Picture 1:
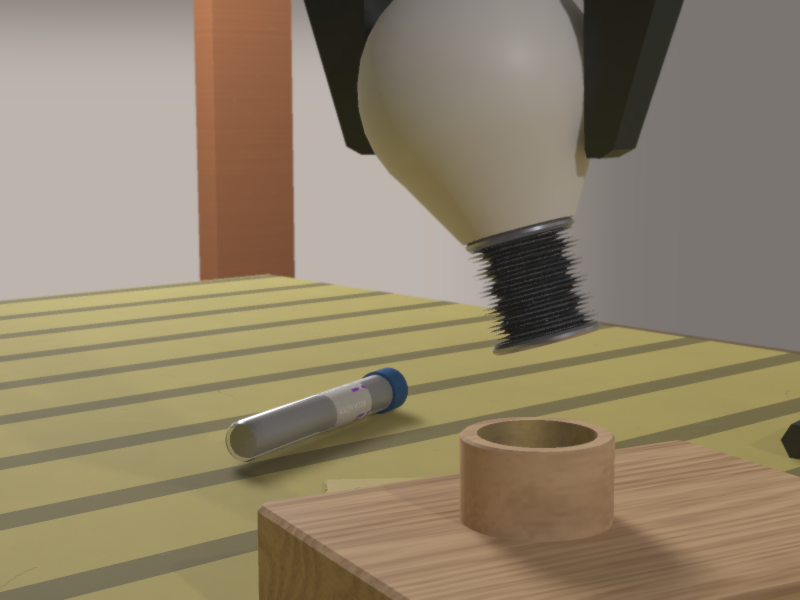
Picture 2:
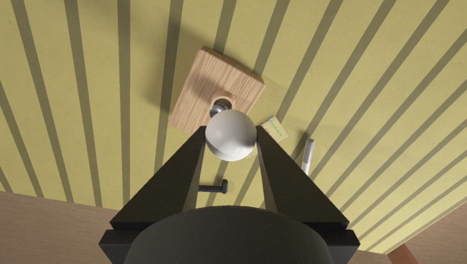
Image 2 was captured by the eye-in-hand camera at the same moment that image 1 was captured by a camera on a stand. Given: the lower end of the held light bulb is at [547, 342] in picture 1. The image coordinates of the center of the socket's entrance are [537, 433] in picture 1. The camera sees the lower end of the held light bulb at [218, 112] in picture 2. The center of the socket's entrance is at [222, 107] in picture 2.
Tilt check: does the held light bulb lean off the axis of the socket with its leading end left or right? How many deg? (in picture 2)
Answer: 16.5 degrees left

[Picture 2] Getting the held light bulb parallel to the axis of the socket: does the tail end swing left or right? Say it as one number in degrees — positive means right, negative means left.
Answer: -16.5

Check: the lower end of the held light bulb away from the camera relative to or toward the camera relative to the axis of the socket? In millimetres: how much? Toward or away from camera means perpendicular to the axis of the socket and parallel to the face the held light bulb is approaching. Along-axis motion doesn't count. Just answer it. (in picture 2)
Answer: 2.0 mm toward

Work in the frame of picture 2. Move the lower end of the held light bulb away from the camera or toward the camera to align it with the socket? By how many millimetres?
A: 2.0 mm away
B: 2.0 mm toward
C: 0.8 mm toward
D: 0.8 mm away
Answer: A

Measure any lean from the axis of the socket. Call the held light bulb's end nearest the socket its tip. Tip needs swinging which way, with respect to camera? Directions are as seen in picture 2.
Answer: Toward the camera.

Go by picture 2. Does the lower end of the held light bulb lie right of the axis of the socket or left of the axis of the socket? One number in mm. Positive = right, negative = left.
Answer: -3.1

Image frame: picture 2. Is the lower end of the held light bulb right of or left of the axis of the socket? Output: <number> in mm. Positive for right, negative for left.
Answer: -3.1

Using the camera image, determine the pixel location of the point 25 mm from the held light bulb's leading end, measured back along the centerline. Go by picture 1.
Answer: [504, 177]

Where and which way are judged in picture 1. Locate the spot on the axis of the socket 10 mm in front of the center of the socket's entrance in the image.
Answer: [537, 368]

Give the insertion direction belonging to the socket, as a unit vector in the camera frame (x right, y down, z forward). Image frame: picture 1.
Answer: [0.00, 0.99, 0.14]

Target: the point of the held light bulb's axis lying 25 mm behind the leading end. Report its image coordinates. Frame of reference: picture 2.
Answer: [226, 126]

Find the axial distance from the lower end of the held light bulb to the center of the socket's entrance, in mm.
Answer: 14.5

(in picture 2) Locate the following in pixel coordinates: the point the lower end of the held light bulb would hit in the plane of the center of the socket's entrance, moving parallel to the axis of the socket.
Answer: [219, 104]

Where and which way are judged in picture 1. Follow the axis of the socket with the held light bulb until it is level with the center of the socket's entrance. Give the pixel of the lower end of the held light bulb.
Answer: [546, 438]

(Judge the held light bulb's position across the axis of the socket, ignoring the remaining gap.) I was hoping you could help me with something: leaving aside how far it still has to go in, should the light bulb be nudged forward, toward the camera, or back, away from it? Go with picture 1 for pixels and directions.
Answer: back
